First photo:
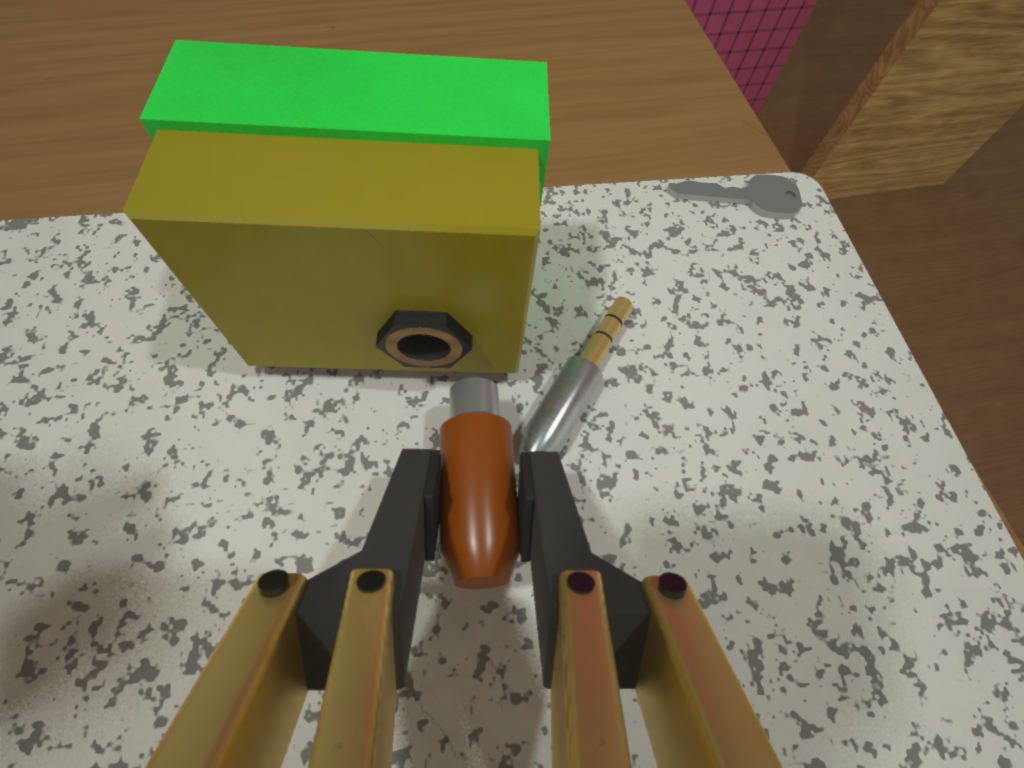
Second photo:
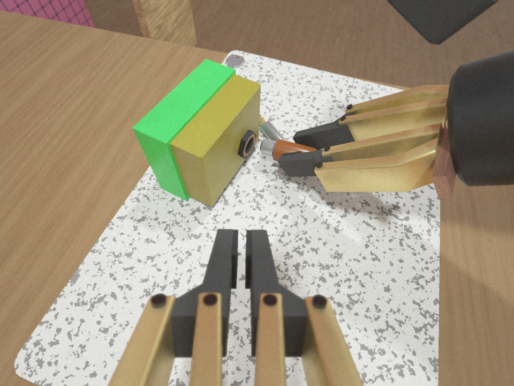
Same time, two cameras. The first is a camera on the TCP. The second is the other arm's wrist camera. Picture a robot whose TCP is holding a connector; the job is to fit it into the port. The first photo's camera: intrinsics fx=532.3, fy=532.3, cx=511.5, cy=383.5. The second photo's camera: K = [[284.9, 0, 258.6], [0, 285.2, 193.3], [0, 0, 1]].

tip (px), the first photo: [473, 385]
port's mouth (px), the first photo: [424, 348]
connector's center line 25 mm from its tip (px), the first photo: [477, 469]
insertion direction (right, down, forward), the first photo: [0.00, -0.90, 0.44]
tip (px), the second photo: [262, 145]
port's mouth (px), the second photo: [249, 145]
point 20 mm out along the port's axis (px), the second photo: [271, 154]
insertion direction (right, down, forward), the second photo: [-0.88, -0.41, 0.22]
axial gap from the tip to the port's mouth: 5 mm
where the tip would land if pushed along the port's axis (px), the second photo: [256, 143]
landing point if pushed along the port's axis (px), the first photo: [474, 368]

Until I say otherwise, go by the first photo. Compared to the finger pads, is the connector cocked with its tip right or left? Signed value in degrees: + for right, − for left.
-4

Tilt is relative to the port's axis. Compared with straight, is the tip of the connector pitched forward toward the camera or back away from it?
The tip is pitched back away from the camera.

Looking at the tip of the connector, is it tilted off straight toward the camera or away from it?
Away

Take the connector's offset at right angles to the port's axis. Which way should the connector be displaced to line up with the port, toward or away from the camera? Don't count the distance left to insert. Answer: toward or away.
toward

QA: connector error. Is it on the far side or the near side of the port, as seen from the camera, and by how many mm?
Far side, 9 mm

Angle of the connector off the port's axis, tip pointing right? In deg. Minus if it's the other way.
-3

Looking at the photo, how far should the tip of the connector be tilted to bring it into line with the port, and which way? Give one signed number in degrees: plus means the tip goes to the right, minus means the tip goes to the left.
3°

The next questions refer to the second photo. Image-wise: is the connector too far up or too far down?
Too far up

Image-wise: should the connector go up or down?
Down

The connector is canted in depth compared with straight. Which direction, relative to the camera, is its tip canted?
Away from the camera

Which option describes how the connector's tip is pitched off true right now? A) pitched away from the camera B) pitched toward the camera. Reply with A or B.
A
